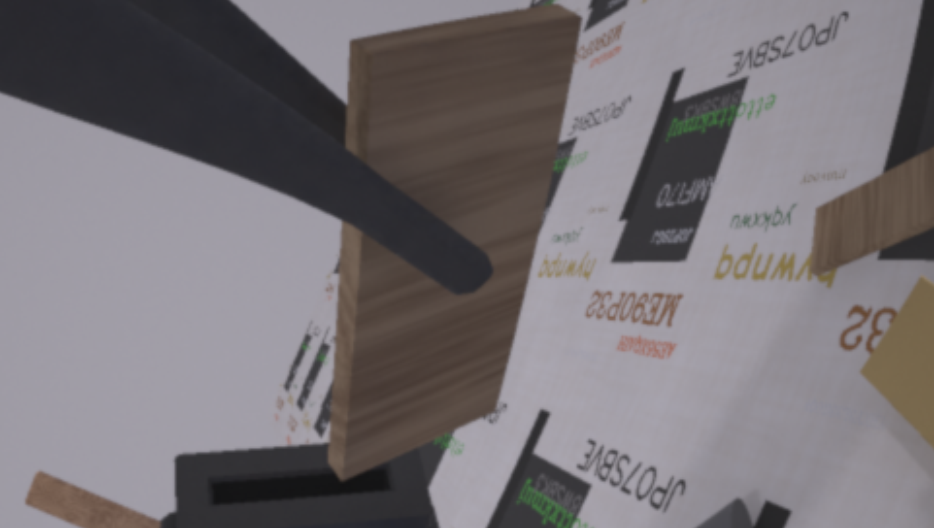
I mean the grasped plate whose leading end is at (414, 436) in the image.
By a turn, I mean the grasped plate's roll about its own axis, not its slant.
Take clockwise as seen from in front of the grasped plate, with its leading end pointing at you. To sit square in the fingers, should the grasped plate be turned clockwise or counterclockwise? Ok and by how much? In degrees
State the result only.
23 deg counterclockwise
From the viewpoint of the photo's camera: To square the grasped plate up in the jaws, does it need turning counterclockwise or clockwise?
Clockwise
